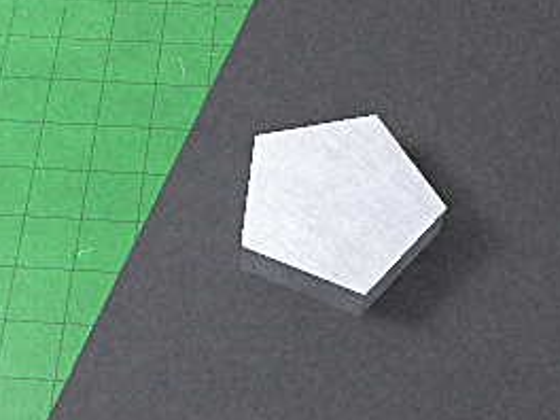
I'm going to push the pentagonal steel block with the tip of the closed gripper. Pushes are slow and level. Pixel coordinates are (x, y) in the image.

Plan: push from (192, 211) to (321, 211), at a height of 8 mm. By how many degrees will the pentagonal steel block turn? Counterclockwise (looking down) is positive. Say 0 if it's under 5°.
0
